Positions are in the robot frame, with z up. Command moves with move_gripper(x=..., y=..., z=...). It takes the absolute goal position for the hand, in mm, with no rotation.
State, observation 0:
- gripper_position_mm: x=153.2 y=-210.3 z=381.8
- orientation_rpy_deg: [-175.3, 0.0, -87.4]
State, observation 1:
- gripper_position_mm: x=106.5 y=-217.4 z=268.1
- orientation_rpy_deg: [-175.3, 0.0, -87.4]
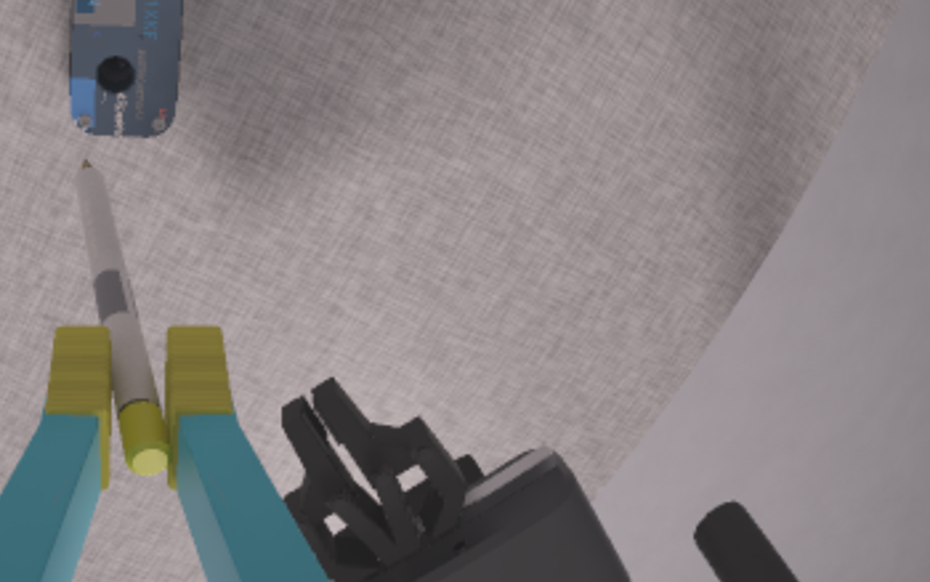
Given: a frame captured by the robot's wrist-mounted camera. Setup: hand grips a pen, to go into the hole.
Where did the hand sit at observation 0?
x=153.2 y=-210.3 z=381.8

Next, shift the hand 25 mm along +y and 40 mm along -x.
move_gripper(x=66.5, y=-192.4, z=268.1)

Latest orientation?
[-175.3, 0.0, -87.4]
